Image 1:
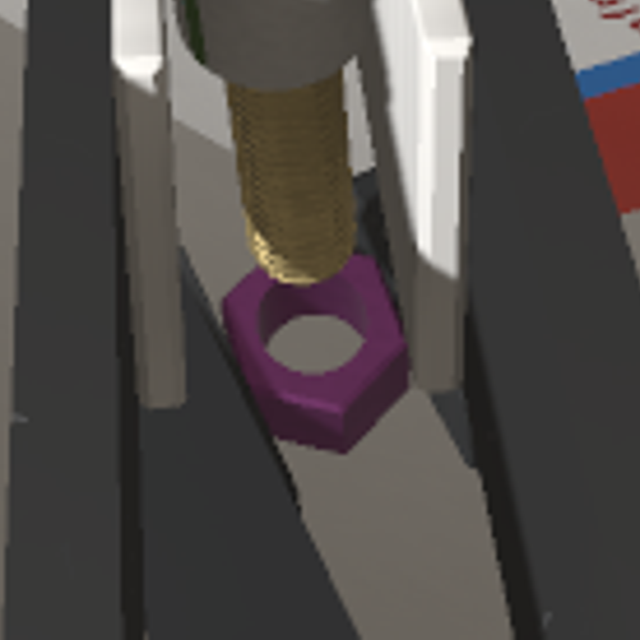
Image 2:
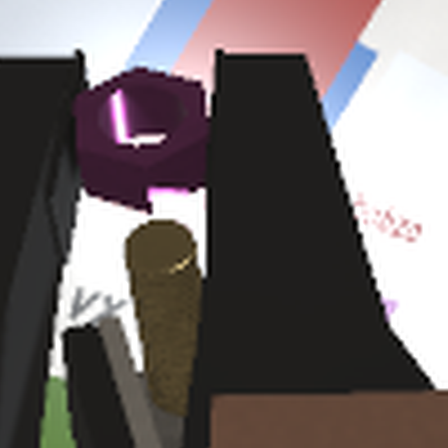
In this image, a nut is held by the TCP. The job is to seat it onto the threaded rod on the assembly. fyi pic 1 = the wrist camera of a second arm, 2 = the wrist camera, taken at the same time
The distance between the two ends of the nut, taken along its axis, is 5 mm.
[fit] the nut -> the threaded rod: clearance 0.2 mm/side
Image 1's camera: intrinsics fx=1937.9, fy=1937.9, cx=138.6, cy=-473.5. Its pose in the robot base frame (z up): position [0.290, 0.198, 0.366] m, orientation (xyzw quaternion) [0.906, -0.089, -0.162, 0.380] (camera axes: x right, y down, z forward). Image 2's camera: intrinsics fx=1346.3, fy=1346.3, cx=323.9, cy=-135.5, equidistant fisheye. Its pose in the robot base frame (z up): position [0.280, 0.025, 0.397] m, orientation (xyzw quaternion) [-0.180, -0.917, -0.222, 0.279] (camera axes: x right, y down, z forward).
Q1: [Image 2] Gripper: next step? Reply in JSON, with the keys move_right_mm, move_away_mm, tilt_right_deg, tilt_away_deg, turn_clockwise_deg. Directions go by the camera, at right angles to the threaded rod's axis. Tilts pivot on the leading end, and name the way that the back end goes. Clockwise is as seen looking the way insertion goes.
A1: {"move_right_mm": 0.0, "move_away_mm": 0.0, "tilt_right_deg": 0, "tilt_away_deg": 0, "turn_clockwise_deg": 0}
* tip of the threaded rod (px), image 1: [302, 236]
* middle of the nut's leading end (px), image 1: [312, 319]
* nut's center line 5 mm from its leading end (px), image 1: [317, 364]
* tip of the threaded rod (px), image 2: [159, 243]
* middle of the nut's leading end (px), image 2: [148, 164]
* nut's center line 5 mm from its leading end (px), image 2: [141, 115]
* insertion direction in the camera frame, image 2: [0.02, 0.85, 0.52]
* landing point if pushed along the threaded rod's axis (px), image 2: [159, 243]
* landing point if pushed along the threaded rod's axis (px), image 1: [302, 236]
